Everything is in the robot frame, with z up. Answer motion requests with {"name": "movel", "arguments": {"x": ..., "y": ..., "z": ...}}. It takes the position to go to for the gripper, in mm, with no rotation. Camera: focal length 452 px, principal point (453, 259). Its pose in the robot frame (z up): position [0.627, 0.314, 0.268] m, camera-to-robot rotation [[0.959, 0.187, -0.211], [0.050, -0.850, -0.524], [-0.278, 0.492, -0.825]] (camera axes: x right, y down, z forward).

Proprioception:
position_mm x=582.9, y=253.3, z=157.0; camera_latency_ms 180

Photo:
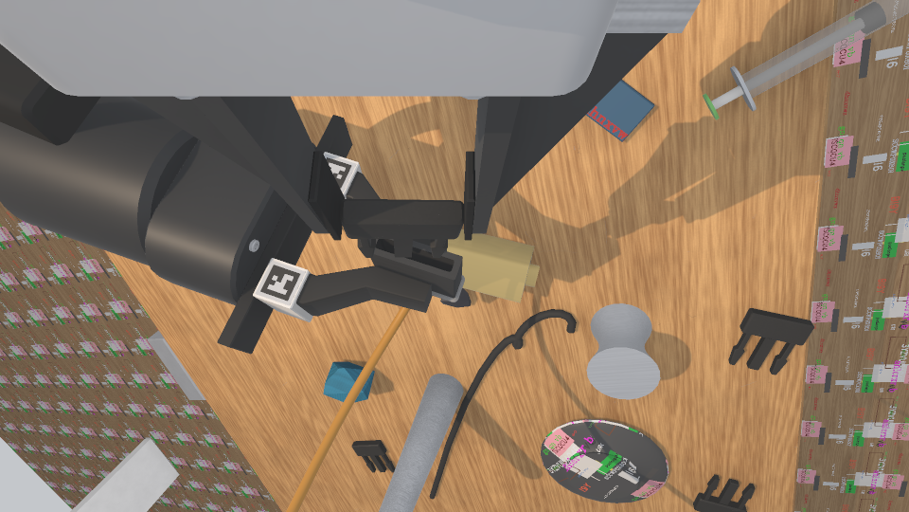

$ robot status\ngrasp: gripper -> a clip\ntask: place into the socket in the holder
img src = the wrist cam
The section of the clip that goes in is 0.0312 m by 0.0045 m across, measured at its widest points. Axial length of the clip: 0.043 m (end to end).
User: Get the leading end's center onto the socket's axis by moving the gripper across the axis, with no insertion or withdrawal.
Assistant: {"name": "movel", "arguments": {"x": 585.5, "y": 255.2, "z": 154.1}}

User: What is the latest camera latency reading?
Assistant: 180 ms
